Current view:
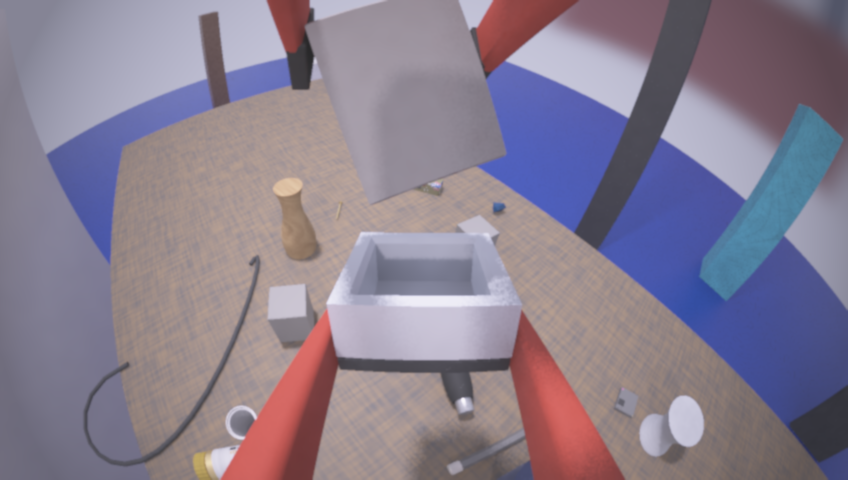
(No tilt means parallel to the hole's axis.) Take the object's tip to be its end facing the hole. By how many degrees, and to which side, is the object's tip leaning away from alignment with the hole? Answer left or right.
18 degrees, right

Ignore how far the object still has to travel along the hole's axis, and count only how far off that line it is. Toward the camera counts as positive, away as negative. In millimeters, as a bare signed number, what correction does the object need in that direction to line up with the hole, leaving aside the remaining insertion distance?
-2

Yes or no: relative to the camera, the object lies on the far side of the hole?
No

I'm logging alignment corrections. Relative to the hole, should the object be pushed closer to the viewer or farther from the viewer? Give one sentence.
It should be pushed farther from the viewer.
